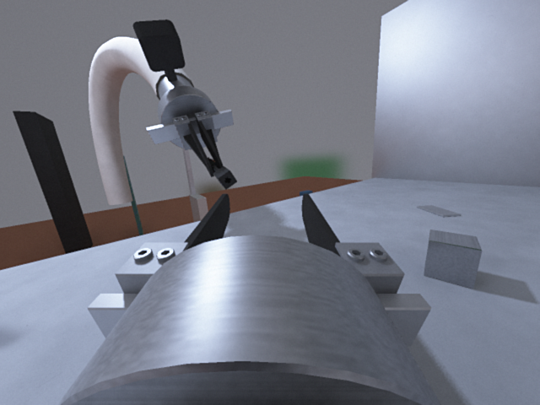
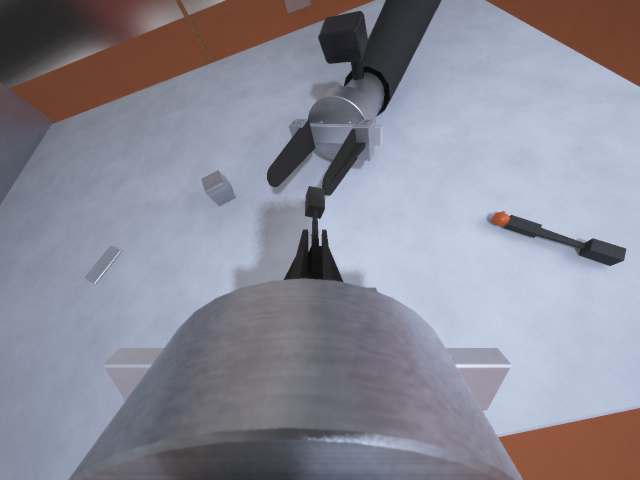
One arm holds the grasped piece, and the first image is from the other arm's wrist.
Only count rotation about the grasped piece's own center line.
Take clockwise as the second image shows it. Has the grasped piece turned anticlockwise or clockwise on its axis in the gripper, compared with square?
clockwise
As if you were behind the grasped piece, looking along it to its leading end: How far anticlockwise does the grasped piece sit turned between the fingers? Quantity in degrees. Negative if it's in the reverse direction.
-16
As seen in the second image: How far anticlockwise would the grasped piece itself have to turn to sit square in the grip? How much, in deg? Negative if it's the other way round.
+16
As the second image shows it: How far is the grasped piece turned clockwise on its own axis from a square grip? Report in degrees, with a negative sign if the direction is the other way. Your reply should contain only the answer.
+16
